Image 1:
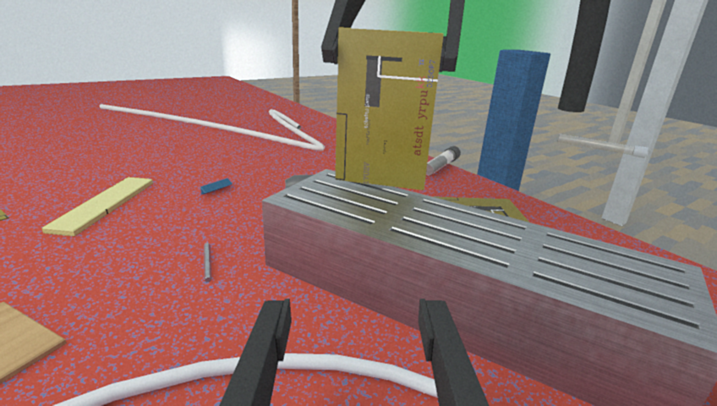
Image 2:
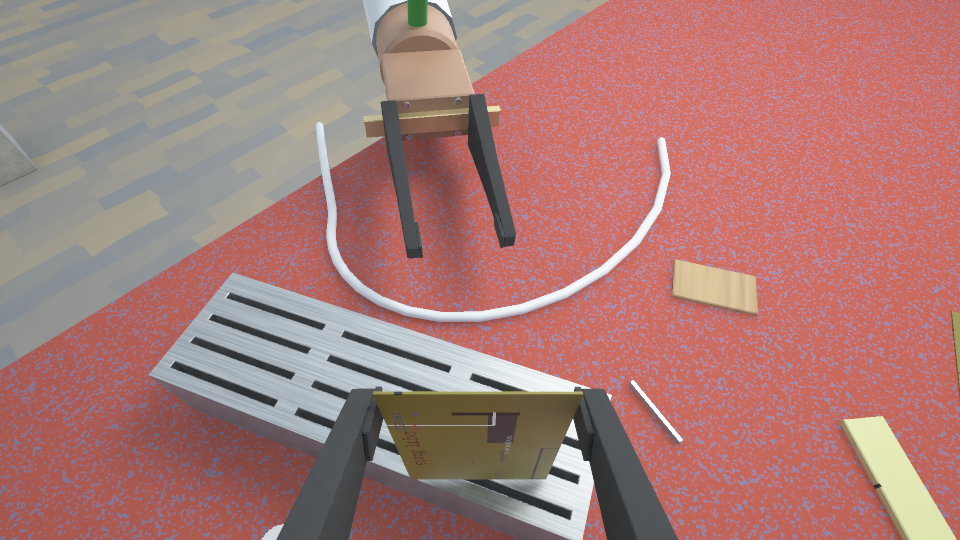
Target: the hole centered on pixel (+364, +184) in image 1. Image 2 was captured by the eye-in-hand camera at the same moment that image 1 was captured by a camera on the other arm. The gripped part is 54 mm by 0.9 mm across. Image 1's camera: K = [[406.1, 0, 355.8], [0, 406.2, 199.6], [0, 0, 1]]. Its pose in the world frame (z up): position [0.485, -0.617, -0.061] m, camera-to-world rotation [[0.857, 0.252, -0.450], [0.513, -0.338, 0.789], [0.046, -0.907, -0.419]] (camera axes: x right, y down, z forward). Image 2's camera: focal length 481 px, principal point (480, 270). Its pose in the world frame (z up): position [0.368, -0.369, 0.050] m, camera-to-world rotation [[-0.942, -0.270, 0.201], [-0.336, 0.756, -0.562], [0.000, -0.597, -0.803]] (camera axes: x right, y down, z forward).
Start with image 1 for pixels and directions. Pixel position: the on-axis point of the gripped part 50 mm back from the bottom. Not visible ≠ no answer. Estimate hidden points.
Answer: (384, 101)

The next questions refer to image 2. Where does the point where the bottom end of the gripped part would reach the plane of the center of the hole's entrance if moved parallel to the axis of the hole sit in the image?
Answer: (478, 479)

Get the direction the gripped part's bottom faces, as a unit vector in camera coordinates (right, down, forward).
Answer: [0.00, 0.60, 0.80]

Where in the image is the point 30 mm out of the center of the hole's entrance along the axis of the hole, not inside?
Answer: (504, 469)

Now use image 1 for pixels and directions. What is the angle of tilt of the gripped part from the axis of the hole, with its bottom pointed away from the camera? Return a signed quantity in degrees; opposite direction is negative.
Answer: 0

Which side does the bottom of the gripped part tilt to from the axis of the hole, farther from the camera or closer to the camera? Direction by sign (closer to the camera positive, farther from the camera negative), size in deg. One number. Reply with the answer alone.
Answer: 0

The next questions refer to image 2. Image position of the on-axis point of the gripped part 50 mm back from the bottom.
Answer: (478, 438)

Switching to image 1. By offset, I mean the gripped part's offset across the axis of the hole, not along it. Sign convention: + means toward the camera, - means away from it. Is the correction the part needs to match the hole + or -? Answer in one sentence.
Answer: The correction is -.

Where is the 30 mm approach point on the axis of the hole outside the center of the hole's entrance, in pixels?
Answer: (367, 137)

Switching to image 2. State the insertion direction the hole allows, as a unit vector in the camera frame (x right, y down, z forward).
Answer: [0.00, 0.60, 0.80]

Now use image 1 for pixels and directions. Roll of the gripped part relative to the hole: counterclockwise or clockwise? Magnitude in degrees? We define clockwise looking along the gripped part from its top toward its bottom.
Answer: counterclockwise, 20°

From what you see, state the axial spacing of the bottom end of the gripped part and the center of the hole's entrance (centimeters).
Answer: 0.24 cm

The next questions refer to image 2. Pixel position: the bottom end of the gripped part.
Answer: (478, 478)

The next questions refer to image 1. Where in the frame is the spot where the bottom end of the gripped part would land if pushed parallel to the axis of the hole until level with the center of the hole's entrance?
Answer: (378, 188)

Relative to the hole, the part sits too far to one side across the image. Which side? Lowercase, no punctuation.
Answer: right

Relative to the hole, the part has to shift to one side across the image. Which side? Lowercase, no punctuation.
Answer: left

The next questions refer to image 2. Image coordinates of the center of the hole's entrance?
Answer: (501, 489)

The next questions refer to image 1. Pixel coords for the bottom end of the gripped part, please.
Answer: (378, 184)

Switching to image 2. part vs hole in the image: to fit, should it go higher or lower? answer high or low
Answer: low

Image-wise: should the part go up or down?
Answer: Down
